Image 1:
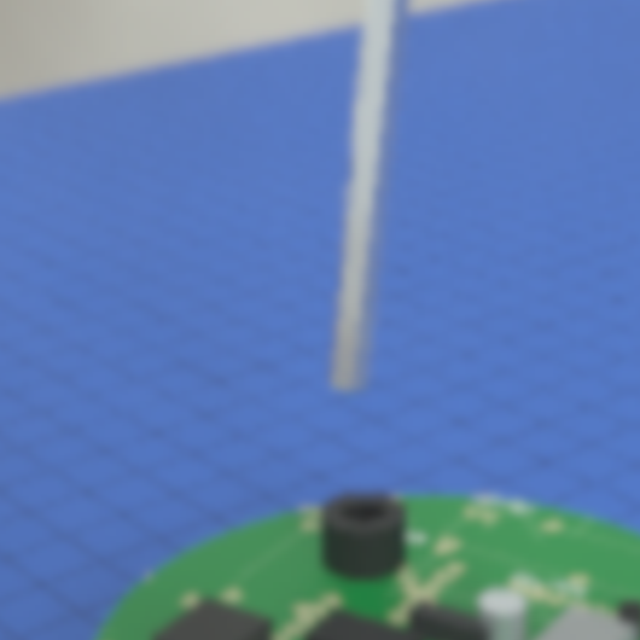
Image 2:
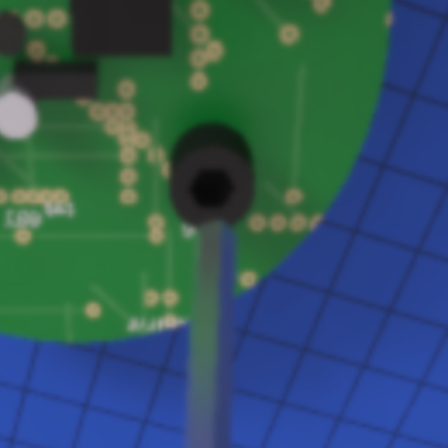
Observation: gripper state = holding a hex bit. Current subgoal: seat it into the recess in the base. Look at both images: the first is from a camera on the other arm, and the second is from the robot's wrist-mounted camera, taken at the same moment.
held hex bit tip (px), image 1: [347, 386]
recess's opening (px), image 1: [363, 510]
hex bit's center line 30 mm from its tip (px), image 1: [376, 106]
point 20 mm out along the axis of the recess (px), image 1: [361, 344]
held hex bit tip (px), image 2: [215, 236]
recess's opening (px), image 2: [212, 190]
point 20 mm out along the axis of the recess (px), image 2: [215, 282]
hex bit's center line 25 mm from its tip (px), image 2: [208, 405]
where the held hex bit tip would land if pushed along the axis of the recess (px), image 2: [212, 164]
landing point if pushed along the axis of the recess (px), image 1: [349, 521]
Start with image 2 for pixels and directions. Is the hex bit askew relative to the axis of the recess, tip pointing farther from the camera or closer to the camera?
closer
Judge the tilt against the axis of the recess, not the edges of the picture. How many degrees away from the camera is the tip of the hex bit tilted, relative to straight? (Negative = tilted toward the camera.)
-8°
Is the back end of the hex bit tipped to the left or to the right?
left
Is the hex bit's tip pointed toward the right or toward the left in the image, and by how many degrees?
Toward the right, 3°
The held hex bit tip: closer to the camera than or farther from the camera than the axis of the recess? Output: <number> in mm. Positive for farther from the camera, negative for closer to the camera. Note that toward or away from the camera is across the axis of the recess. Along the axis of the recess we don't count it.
-3.0
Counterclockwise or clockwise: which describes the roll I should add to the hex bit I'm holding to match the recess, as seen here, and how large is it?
Clockwise, 15°.
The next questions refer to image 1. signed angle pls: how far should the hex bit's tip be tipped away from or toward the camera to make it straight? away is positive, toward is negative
+6°
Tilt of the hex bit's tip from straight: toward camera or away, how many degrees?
Toward, 6°
